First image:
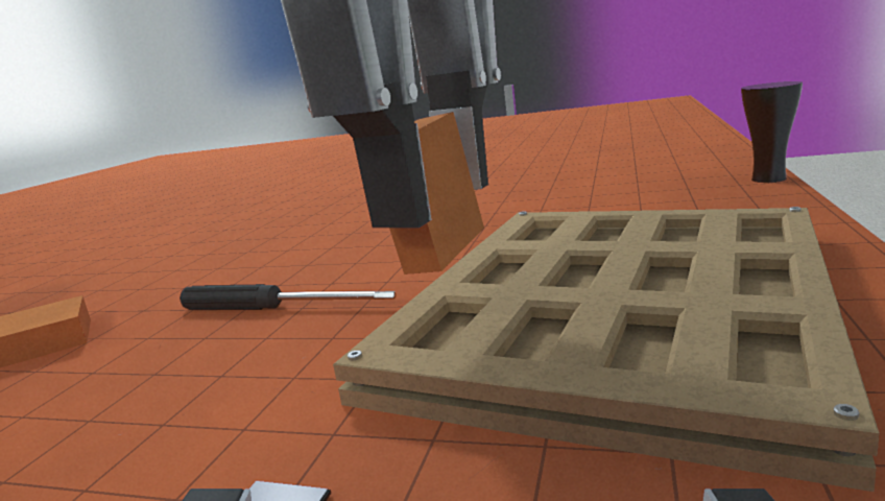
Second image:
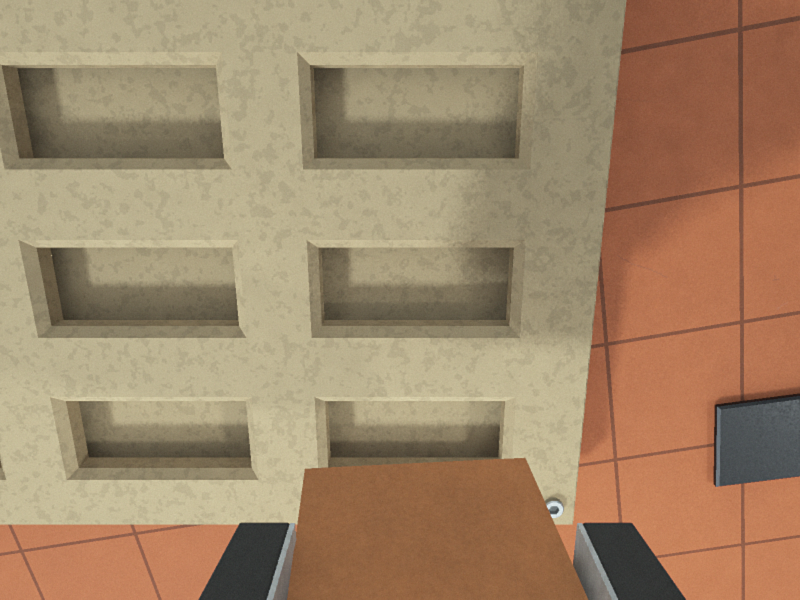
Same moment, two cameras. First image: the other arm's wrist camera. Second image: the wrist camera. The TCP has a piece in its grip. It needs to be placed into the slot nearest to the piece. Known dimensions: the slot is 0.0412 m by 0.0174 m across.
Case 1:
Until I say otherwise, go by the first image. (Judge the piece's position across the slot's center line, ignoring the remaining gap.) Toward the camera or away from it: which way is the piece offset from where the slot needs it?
Toward

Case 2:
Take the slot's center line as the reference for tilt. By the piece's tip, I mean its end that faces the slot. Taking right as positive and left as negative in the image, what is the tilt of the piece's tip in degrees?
8°

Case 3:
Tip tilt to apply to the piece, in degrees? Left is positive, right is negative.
+8°

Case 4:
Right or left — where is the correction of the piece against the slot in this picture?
Left

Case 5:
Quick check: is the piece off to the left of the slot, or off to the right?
It's off to the right.
